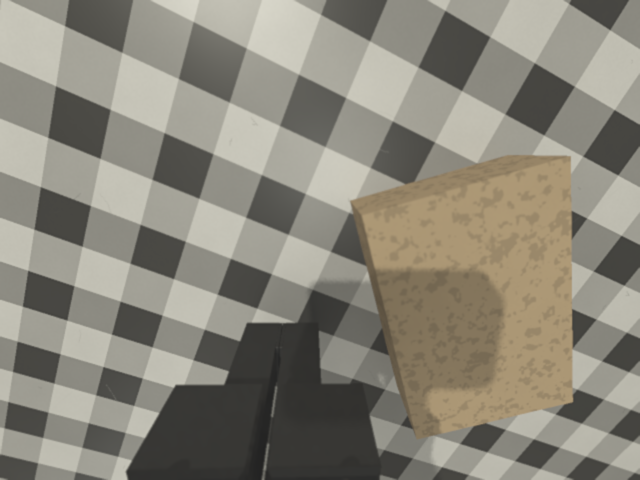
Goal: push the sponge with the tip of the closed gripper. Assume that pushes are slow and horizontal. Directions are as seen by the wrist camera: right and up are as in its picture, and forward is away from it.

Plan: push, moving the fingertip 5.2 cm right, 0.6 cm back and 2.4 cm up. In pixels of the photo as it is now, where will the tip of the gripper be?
(416, 281)

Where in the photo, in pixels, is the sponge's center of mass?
(461, 301)

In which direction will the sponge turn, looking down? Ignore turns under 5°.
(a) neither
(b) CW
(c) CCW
b

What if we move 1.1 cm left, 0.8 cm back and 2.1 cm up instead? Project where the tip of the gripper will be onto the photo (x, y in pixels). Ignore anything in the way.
(250, 290)

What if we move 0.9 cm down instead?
(283, 360)

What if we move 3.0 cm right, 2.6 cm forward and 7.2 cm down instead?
(350, 464)
